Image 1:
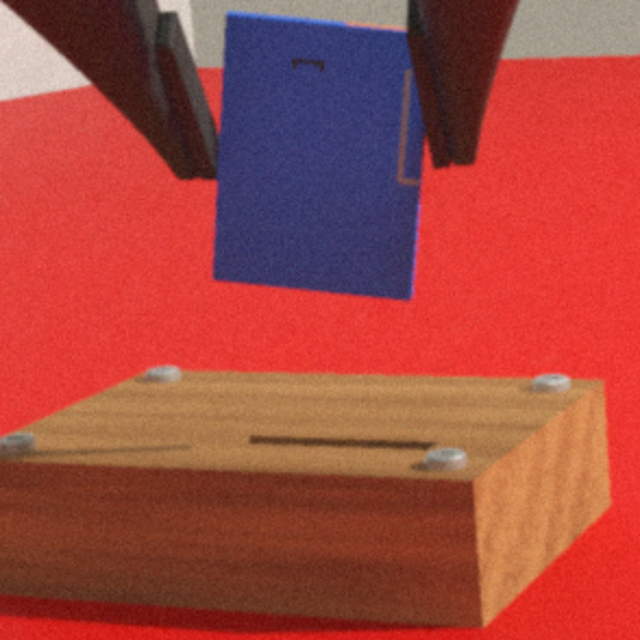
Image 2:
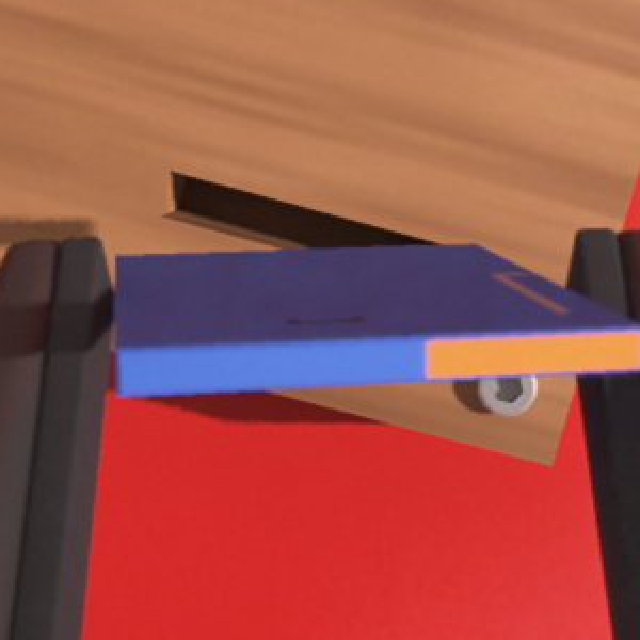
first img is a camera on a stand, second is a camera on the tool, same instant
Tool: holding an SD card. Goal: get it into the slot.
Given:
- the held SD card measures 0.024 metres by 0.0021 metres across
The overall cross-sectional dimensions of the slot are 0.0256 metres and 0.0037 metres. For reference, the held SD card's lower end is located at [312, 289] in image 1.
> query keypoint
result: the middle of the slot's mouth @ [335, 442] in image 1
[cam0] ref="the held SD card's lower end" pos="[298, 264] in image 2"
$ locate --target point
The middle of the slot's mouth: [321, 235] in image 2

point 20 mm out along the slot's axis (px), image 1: [322, 281]
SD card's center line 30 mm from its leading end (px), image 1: [328, 39]
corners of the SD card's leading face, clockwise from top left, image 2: [114, 254], [474, 243], [473, 273], [116, 286]
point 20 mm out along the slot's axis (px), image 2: [316, 254]
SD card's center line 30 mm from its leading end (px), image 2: [380, 352]
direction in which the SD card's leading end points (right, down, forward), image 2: [-0.17, -0.20, 0.96]
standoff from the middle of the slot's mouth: 19.2 mm
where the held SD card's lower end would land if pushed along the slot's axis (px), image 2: [306, 244]
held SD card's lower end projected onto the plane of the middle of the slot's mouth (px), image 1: [325, 444]

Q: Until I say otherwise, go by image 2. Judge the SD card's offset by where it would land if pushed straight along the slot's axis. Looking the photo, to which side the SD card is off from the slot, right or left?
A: Left

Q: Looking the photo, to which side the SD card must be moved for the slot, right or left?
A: Right

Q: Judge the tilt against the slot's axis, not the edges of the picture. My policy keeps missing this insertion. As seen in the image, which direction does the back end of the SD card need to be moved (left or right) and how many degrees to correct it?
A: Left, 9 degrees

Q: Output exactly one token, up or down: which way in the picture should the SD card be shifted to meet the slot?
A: up

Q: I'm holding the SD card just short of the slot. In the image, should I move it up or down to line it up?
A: up

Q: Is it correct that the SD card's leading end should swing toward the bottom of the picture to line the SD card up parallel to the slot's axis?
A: yes

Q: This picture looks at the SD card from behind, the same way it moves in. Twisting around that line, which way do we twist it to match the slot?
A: Clockwise.
